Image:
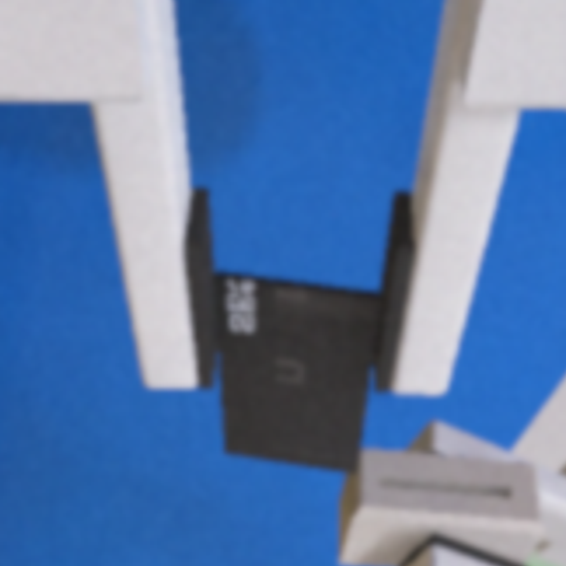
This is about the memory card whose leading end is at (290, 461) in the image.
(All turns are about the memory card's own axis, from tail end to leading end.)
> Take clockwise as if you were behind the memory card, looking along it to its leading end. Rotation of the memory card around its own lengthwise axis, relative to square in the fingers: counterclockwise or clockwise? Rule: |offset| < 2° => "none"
Clockwise

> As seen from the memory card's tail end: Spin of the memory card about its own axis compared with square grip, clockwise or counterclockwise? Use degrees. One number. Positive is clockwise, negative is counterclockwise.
+10
